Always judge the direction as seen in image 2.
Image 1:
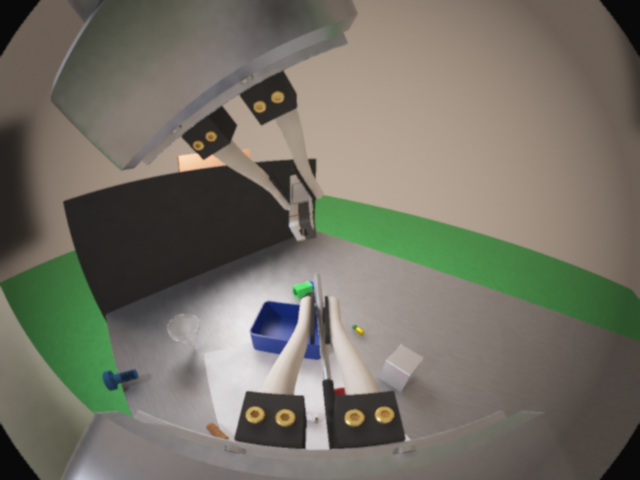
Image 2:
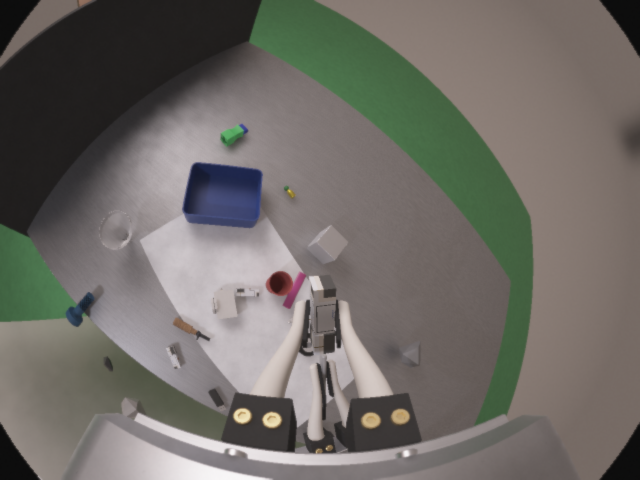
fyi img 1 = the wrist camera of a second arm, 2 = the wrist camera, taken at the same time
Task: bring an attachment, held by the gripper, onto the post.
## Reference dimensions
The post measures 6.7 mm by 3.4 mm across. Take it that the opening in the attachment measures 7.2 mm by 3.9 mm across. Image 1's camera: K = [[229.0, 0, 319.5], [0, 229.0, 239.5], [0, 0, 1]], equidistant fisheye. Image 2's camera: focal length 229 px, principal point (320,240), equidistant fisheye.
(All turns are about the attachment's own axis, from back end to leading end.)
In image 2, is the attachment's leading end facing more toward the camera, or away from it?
Away
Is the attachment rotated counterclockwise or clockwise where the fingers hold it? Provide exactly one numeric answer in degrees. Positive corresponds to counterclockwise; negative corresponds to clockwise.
11
